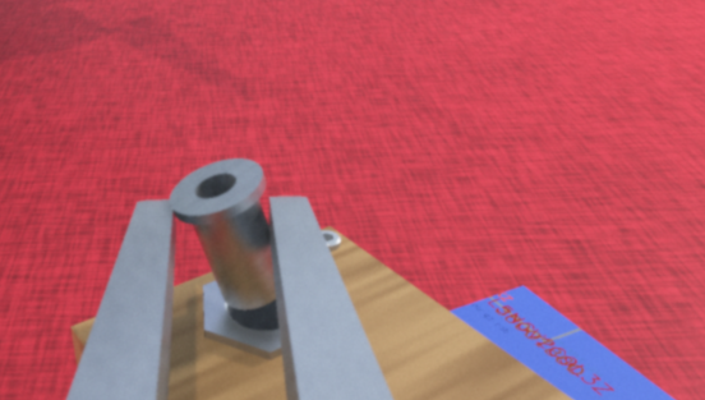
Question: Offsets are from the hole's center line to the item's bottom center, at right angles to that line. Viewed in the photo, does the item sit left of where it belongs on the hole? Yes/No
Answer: Yes
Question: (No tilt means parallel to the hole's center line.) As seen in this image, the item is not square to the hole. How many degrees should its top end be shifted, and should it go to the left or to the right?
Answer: 17 degrees, to the right
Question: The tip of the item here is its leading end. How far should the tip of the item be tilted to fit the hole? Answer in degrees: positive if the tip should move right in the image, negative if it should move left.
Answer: -17°
